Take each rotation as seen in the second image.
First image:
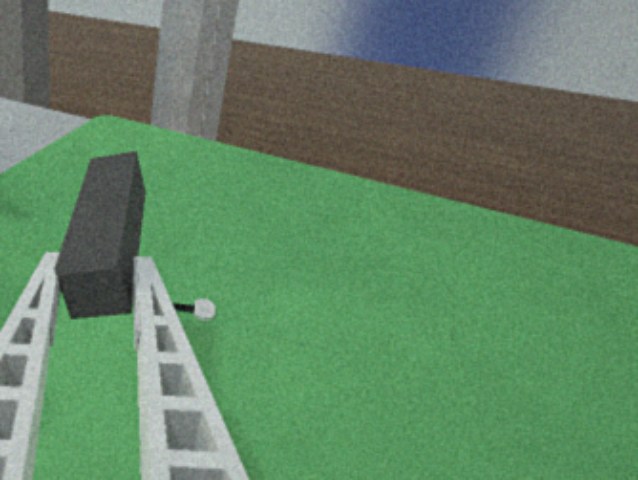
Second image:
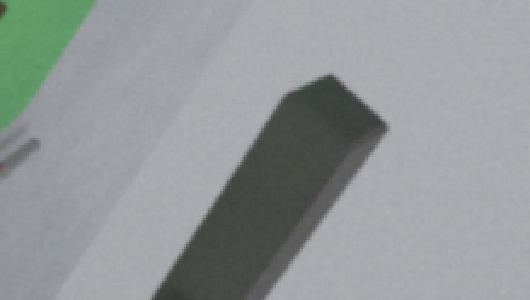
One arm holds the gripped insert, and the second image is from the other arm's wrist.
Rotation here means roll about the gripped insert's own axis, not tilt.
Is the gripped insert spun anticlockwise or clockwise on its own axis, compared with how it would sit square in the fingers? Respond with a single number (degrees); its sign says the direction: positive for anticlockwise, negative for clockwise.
-16
